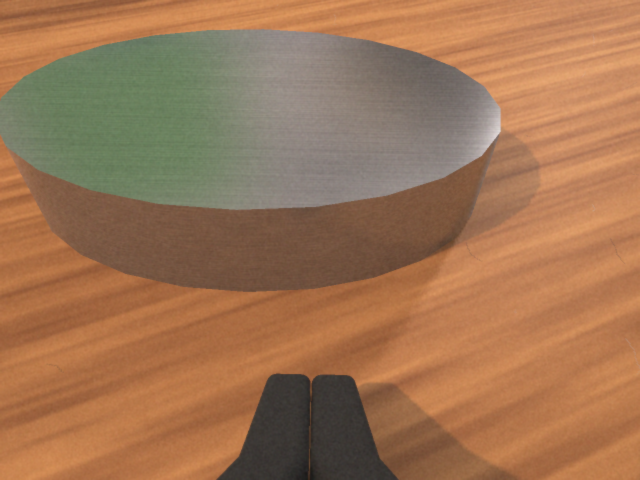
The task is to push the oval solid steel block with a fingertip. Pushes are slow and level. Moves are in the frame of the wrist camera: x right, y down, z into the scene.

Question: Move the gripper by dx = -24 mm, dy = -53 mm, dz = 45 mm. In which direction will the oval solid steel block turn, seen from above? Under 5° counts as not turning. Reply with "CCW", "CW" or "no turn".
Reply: CW

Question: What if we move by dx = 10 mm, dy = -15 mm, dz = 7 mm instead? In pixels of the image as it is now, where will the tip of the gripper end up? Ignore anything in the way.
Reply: [356, 332]
